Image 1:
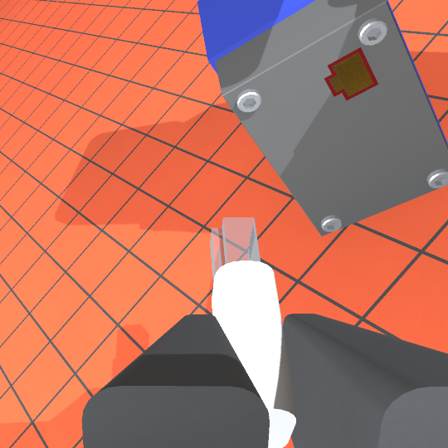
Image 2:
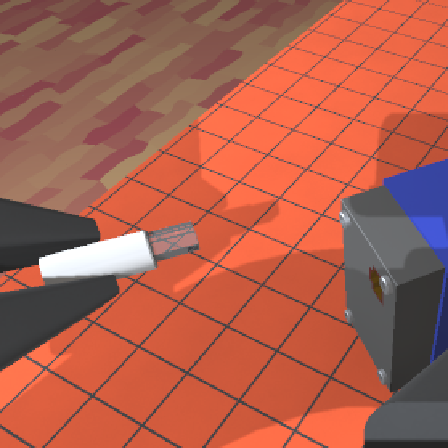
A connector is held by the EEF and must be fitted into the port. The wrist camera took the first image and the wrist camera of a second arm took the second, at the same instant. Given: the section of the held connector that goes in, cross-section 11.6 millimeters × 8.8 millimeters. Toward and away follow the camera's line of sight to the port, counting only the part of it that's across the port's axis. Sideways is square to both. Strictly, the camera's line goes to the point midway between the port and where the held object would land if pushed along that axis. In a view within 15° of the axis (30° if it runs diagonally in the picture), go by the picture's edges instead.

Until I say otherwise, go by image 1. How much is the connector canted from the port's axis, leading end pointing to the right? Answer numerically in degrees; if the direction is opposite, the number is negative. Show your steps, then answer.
Leading end at (235, 234)
30 mm back along its center line: (248, 347)
If it were straight, that would be at (255, 347)
The difference has a component of 6.0 px to the left
At about 5.25 px/mm, that's 6.0 / 5.25 = 1.1 mm
Its back end leans asin(1.1 / 30) = 2° that way, so its leading end points to the right
Answer: 2

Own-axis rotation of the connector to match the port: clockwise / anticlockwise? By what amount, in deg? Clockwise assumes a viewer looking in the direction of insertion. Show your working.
Across its leading end, its midline runs from (215, 234) to (255, 235)
Matched to the port, that would run from (218, 242) to (253, 227)
So it's rolled about 34° clockwise
Answer: anticlockwise, 34°

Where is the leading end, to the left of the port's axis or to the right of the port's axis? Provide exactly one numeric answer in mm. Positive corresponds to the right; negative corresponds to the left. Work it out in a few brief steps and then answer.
Leading end at (235, 234), port at (353, 75)
Gap along the axis ≈ 52.9 mm
Pushed straight in, it lands at (212, 99)
Its miss has a component of 142.2 px to the left
Scale that way ≈ 3.88 px/mm
Offset = 142.2 / 3.88 = 36.6 mm
Answer: -36.6
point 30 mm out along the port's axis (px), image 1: (385, 144)
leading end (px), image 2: (196, 237)
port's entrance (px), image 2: (377, 285)
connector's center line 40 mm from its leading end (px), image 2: (73, 270)
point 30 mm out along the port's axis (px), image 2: (298, 314)
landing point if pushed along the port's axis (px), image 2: (337, 193)
